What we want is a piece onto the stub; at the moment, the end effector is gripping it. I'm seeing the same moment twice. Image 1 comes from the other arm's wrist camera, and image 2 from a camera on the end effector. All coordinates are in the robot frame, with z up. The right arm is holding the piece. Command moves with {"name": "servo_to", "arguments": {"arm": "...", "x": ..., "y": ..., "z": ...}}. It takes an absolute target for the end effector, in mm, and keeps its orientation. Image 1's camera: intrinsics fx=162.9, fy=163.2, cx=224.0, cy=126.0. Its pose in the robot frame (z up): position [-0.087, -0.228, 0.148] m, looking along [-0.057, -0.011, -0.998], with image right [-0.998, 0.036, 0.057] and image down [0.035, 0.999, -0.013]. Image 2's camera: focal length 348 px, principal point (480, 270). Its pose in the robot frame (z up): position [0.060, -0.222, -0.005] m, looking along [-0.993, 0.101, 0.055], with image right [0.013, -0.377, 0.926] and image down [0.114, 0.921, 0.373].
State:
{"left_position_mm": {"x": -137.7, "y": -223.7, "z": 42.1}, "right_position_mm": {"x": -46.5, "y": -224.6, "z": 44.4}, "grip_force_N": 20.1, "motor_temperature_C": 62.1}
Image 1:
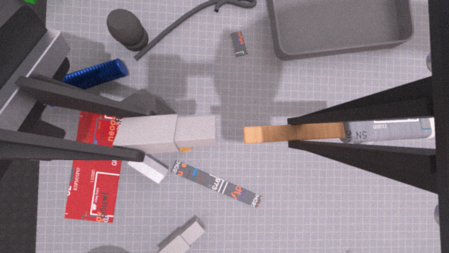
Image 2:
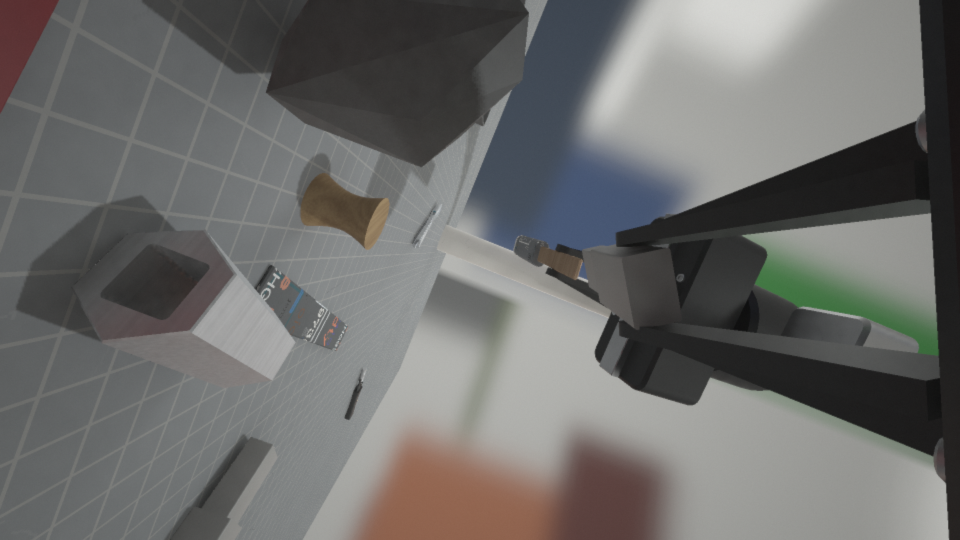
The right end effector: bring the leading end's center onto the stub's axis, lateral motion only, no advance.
{"name": "servo_to", "arguments": {"arm": "right", "x": -46.6, "y": -220.6, "z": 44.8}}

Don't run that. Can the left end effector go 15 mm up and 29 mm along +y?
{"name": "servo_to", "arguments": {"arm": "left", "x": -137.7, "y": -194.7, "z": 57.1}}
